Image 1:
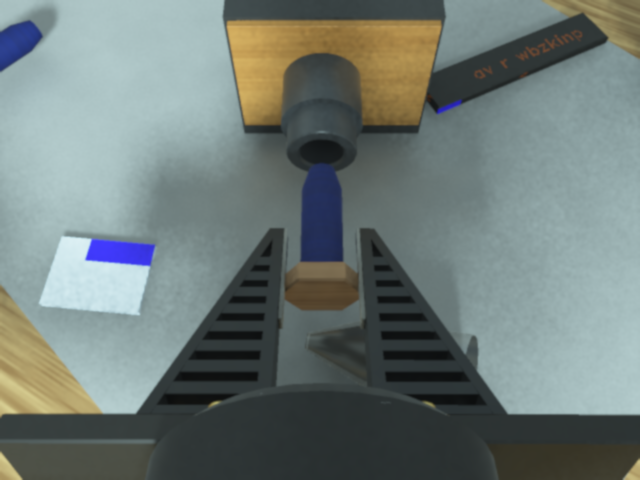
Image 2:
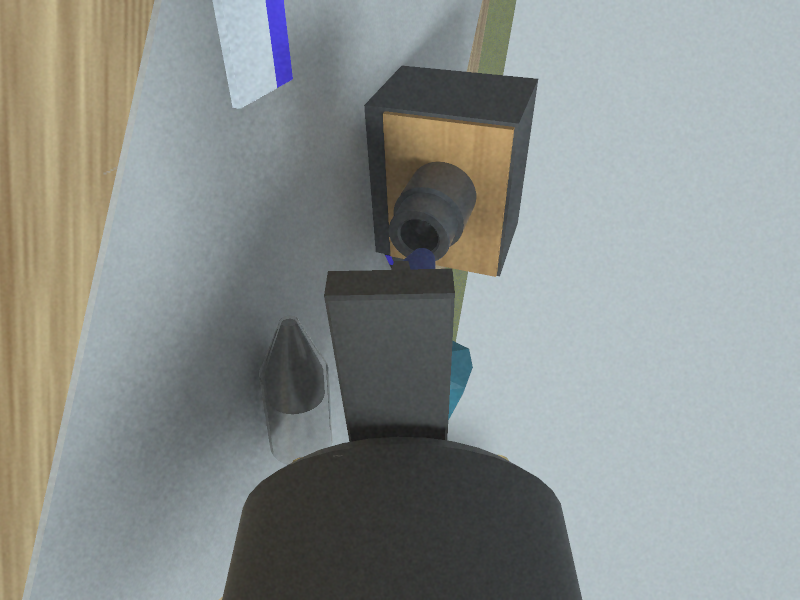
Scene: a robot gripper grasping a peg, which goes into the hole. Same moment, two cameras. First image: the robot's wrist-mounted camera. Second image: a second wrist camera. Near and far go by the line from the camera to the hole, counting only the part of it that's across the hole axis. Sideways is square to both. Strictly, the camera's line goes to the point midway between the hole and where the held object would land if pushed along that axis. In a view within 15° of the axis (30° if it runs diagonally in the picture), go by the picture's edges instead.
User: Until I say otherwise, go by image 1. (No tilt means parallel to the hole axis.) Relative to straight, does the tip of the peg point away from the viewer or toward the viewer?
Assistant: away

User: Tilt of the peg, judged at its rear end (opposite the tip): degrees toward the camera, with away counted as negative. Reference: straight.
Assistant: 2.0°

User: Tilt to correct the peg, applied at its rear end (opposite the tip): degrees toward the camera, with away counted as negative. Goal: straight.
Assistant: -2.0°

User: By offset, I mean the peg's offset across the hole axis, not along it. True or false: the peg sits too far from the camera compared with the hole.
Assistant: False
